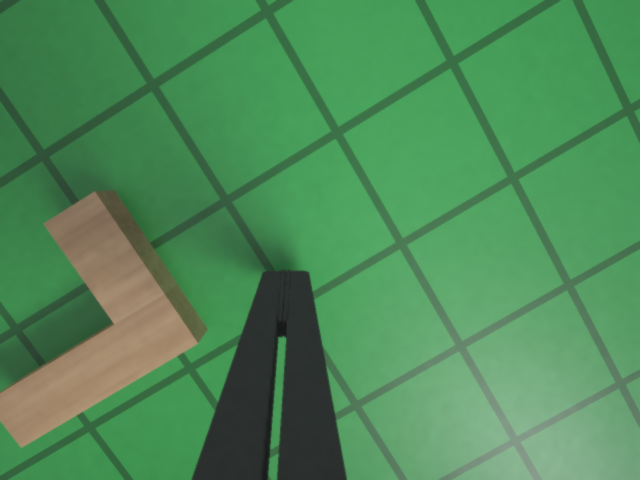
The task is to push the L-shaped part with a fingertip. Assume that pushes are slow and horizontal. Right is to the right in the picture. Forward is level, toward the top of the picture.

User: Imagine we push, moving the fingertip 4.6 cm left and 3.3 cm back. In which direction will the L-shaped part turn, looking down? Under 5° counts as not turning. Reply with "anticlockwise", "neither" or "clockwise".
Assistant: clockwise
